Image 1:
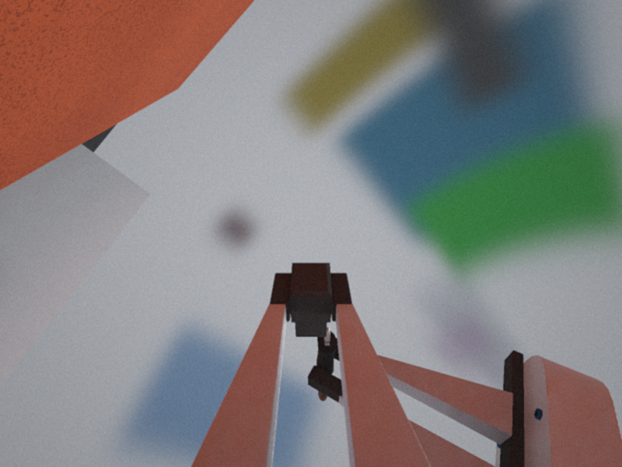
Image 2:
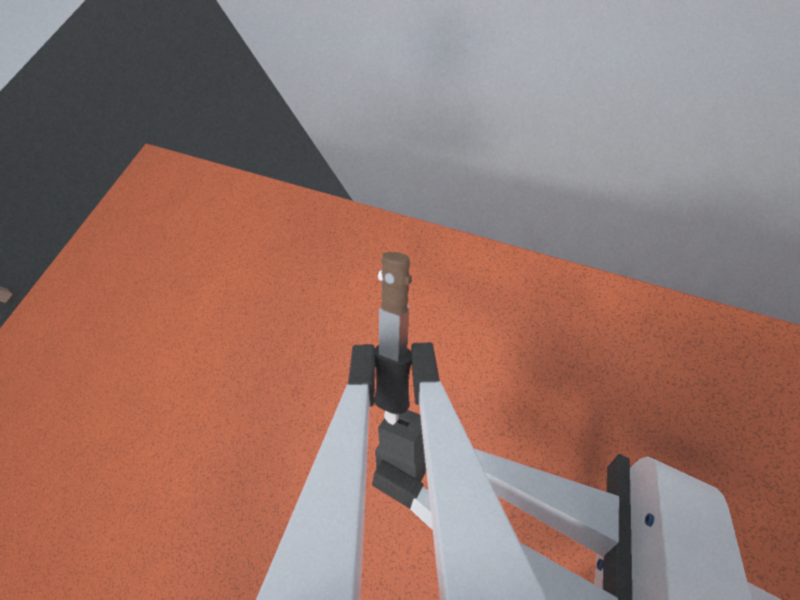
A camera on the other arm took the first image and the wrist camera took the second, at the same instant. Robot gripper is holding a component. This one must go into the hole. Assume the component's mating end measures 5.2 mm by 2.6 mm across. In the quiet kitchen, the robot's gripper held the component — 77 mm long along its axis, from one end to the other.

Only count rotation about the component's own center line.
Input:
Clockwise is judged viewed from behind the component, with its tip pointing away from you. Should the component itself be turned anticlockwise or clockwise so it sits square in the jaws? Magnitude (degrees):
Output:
anticlockwise, 31°

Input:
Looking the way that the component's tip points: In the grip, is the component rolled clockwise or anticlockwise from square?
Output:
clockwise

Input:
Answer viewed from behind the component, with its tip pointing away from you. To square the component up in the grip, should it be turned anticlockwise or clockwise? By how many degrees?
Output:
anticlockwise, 31°

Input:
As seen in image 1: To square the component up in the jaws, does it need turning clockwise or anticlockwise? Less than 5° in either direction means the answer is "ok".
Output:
clockwise

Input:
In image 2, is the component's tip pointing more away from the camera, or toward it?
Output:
away
